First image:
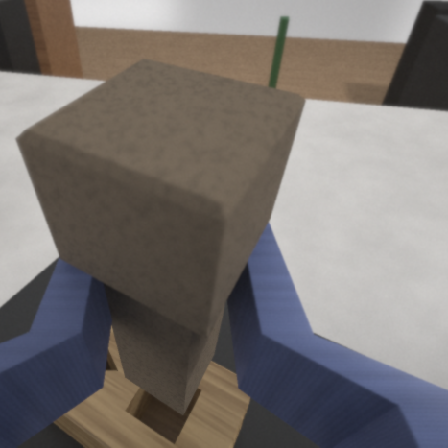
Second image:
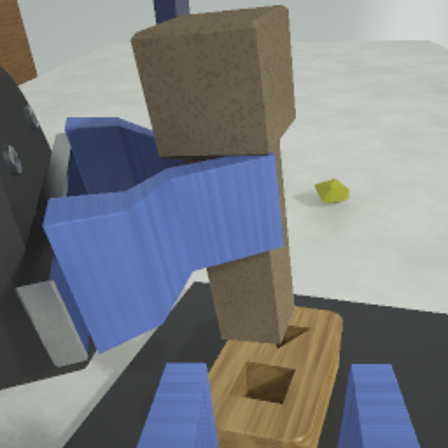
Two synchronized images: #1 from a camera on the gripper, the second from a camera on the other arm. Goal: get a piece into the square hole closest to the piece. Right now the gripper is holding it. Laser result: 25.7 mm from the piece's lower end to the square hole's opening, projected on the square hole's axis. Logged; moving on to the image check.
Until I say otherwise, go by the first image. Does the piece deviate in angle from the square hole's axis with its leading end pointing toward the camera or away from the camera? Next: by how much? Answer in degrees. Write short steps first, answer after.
If it were straight, the piece would be seen about 27° from end-on
It's seen about 21° from end-on
Its rear end leans 27 - 21 = 6° toward the camera, so its leading end points away from the camera
Answer: Away, 6 deg
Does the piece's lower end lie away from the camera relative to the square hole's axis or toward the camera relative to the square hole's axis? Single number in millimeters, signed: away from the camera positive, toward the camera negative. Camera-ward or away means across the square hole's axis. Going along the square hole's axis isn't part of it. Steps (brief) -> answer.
The first image: leading end at (170, 365), square hole at (164, 400)
The second image: leading end at (259, 323), square hole at (263, 381)
Let g be the gap along the axis, d the offset away from the first image's camera, and s the offset to the right in the first image
s ≈ 2.1 mm
In the first image it looks 8.4 mm out along the axis: 0.38 g + 0.93 d - 0.02 s = 8.4
In the second image it looks 17.8 mm out along the axis: 0.76 g + 0.17 d - 0.63 s = 17.8
Solving: g = 25.5 mm, d = -1.3 mm
Answer: -1.3
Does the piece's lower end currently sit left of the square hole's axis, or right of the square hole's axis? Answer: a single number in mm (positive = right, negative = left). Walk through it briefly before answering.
Leading end at (170, 365), square hole at (164, 400)
Gap along the axis ≈ 25.7 mm
Pushed straight in, it lands at (170, 404)
Its miss has a component of 6.5 px right
Scale that way ≈ 3.03 px/mm
Offset = 6.5 / 3.03 = 2.1 mm
Answer: +2.1
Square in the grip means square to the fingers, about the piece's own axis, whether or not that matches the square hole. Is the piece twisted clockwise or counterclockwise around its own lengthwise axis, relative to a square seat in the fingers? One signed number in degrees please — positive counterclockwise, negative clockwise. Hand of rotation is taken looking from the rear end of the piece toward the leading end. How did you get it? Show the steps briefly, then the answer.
Across its leading end, its midline runs from (143, 349) to (199, 383)
Square in the fingers, that would run from (138, 365) to (203, 366)
So it's rolled about 30° clockwise
Answer: -30
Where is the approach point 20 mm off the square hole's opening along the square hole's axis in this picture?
(163, 371)
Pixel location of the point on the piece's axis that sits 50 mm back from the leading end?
(170, 253)
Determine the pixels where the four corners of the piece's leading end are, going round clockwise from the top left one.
(159, 324), (214, 354), (183, 415), (124, 377)
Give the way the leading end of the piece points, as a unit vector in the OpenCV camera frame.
[0.01, 0.70, 0.71]
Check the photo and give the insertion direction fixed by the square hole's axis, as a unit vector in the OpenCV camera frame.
[0.01, 0.77, 0.64]
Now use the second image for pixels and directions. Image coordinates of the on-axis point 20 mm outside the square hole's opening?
(261, 334)
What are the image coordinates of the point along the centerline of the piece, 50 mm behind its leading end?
(233, 155)
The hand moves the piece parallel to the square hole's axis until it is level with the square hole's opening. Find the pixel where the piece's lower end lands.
(261, 386)
